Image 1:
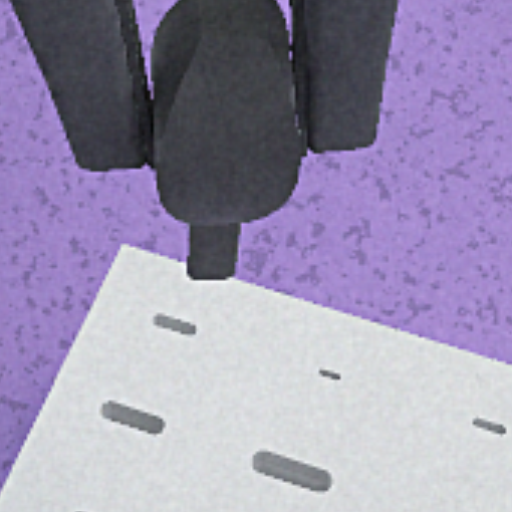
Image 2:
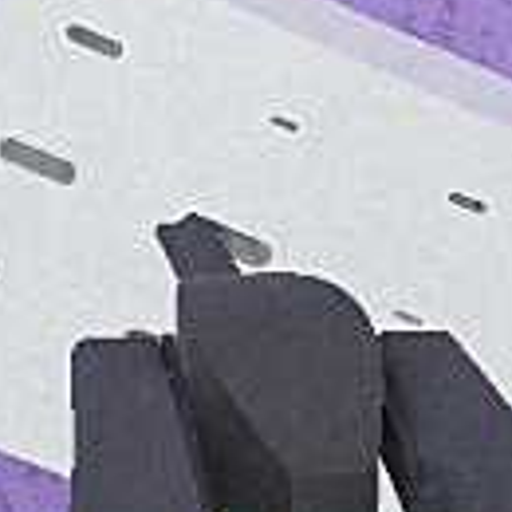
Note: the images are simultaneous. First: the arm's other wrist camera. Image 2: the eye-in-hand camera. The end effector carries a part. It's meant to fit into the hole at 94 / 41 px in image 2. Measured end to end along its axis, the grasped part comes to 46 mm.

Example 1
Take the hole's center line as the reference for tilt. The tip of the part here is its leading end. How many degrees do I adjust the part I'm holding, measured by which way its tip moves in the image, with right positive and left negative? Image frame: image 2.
5°
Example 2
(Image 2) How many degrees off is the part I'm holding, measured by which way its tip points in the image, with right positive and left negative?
-5°
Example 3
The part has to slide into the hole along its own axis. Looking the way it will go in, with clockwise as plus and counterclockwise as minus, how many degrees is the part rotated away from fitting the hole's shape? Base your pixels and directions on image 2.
-25°
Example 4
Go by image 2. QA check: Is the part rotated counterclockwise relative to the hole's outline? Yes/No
Yes
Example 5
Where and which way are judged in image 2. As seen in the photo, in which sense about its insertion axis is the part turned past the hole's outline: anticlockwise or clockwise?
anticlockwise
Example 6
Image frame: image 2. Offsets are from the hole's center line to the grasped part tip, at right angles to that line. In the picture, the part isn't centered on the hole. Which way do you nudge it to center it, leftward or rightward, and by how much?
Leftward, 3.6 mm
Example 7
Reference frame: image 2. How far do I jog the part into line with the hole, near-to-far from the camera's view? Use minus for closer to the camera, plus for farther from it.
-10.0 mm
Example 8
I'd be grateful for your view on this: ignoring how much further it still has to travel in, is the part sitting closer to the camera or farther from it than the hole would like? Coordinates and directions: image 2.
farther
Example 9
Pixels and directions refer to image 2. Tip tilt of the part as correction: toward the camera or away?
As correction, the tip should be tilted 3° away from the camera.
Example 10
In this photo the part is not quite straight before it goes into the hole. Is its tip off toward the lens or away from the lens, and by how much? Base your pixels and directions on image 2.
Toward the lens, 3°
